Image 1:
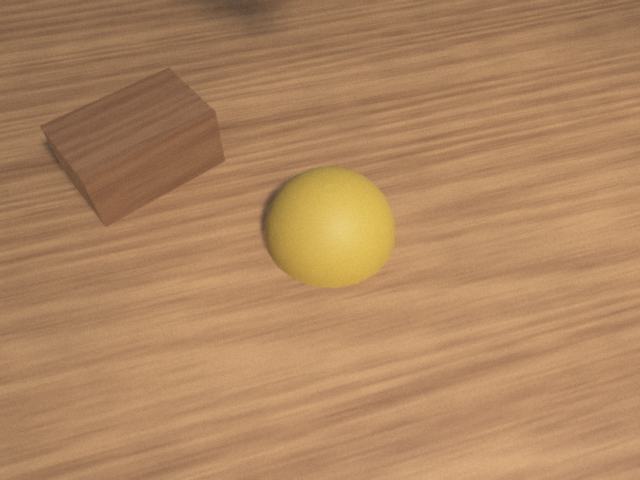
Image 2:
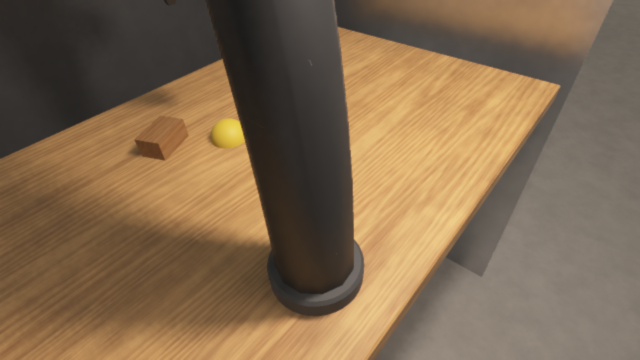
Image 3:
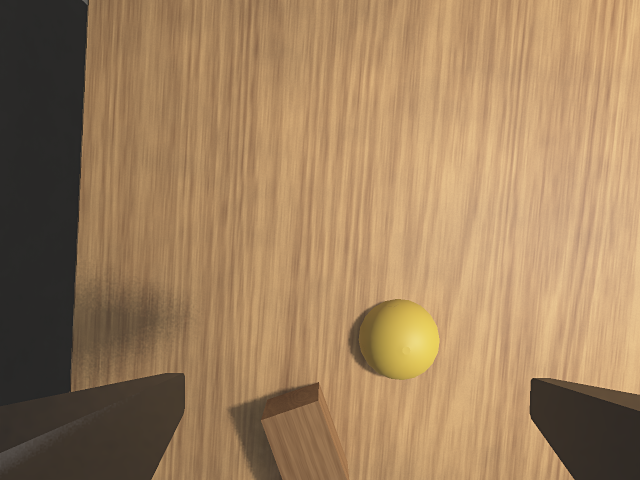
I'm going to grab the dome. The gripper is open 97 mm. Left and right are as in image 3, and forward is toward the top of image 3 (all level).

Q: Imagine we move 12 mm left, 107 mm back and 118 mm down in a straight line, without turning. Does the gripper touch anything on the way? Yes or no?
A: No
